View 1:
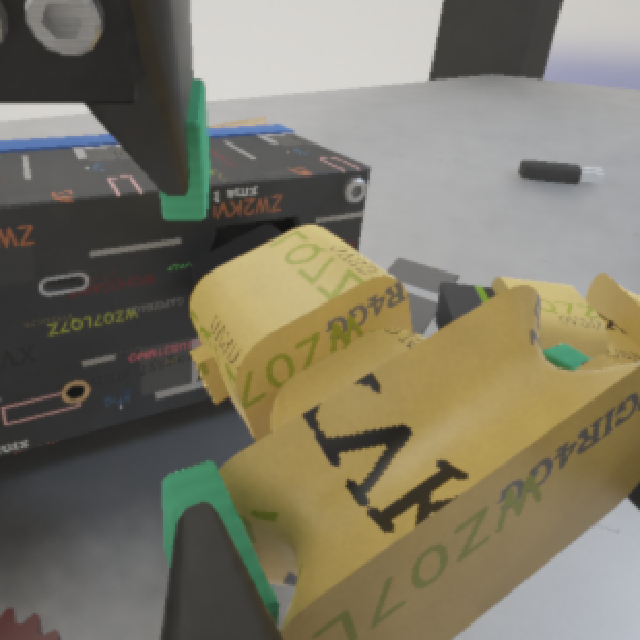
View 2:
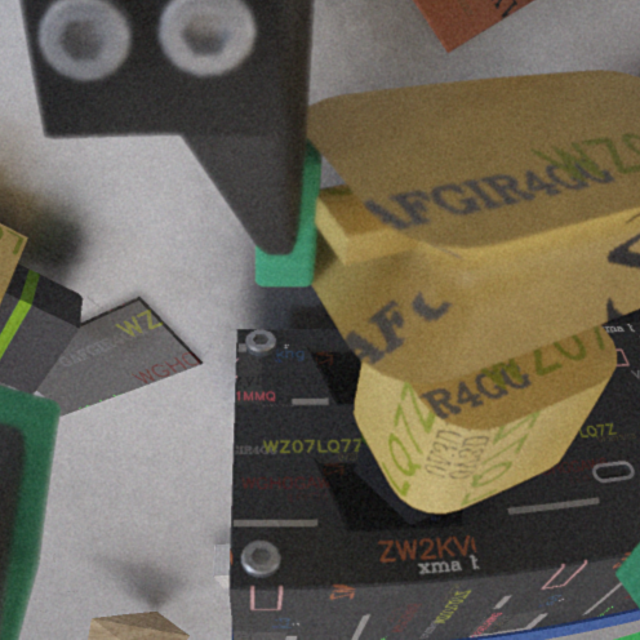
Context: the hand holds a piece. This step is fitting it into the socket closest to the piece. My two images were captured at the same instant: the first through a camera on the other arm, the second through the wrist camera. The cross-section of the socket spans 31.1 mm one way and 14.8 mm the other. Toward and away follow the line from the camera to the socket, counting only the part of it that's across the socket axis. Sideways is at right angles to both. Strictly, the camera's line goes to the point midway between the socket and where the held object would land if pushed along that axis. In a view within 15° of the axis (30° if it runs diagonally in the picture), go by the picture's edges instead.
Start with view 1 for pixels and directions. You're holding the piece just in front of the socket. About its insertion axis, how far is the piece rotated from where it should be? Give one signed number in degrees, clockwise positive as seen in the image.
-19°
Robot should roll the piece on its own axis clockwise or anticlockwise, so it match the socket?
clockwise
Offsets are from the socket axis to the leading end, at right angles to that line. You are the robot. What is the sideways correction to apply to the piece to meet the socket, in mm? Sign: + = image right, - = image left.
+5.5 mm
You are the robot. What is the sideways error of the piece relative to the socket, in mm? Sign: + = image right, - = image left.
-5.5 mm
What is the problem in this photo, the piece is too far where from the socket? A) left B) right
A
